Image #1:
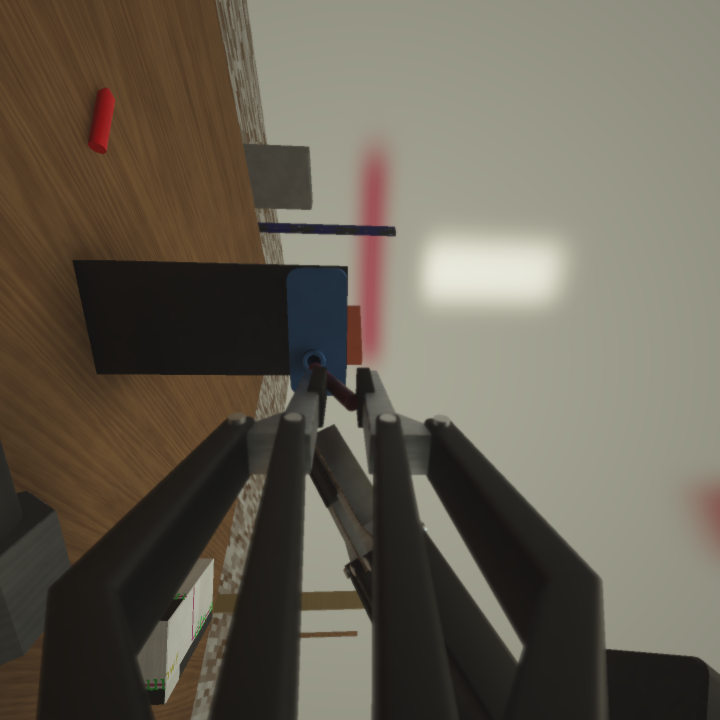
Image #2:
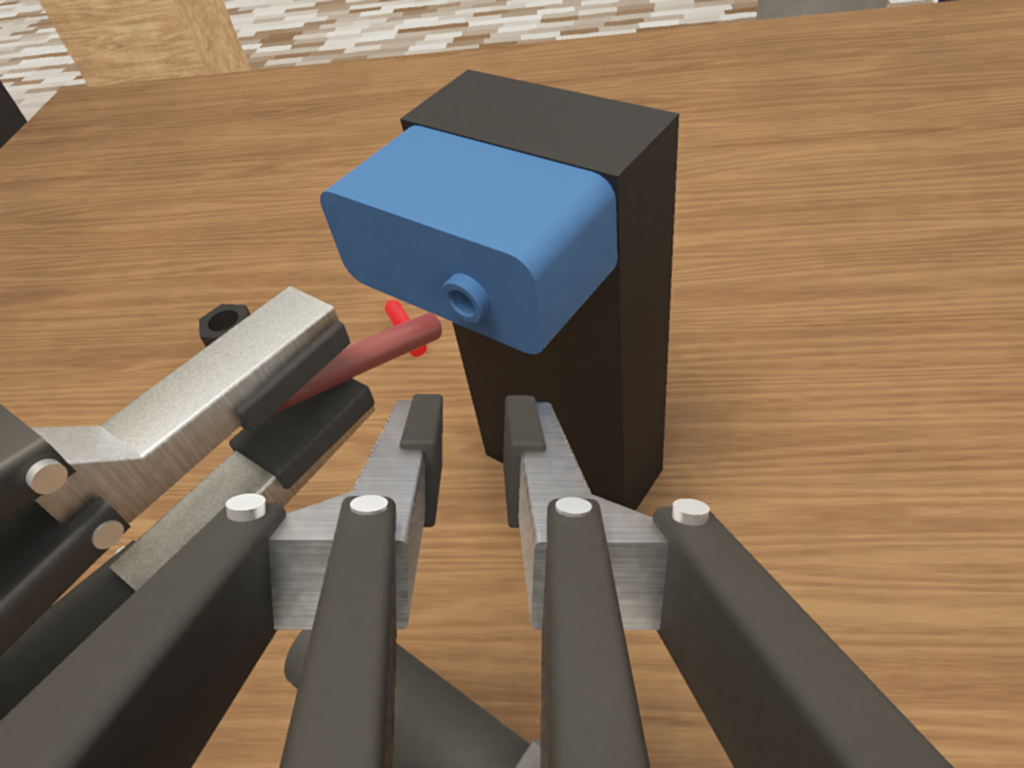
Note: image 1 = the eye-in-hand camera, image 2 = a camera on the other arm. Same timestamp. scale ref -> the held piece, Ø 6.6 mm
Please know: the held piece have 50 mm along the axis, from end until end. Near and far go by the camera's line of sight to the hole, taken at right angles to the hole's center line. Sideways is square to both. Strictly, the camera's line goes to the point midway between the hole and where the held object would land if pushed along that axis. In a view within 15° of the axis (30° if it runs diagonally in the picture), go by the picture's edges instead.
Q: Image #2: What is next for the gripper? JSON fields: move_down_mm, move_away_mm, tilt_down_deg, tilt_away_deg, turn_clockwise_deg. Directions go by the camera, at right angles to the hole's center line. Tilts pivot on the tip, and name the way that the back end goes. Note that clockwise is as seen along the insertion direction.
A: {"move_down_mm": 0.9, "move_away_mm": 1.3, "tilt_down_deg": 15, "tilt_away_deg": 15, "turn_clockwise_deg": 0}
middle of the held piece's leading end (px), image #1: (314, 368)
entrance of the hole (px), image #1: (313, 362)
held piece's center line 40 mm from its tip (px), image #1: (343, 394)
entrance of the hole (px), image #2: (461, 303)
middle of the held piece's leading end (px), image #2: (432, 326)
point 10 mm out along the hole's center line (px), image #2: (435, 328)
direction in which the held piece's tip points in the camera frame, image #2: [0.61, -0.35, 0.71]
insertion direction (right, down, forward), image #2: [0.57, -0.65, 0.50]
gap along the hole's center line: 10.7 mm
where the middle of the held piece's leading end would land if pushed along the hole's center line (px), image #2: (460, 298)
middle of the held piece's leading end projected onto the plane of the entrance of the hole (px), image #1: (316, 362)
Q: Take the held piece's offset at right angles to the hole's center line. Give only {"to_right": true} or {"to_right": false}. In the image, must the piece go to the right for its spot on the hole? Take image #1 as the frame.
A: {"to_right": false}
